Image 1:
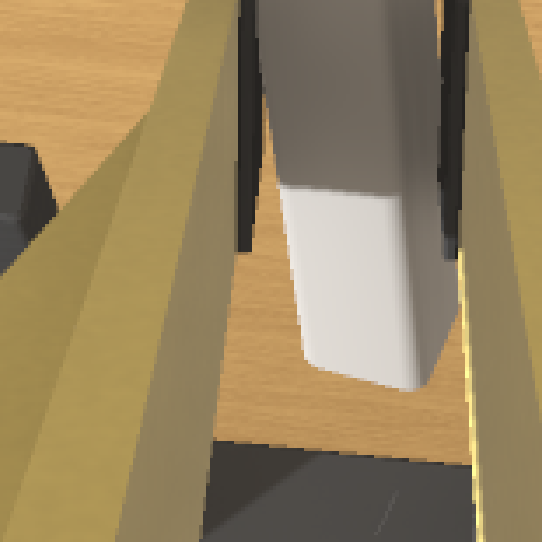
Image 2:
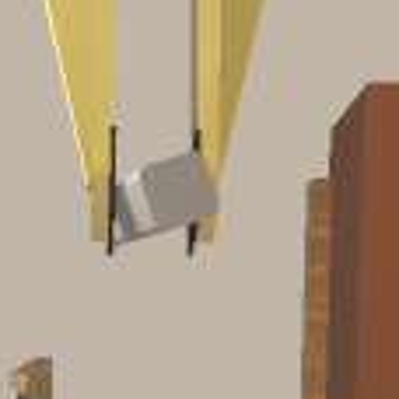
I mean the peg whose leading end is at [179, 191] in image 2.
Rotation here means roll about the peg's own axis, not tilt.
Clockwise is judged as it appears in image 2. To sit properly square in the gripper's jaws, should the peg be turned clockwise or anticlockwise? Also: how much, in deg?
20° clockwise

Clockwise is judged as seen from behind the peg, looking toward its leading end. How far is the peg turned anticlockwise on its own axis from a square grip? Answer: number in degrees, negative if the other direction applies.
-20

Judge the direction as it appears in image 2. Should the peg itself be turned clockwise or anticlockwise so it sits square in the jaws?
clockwise
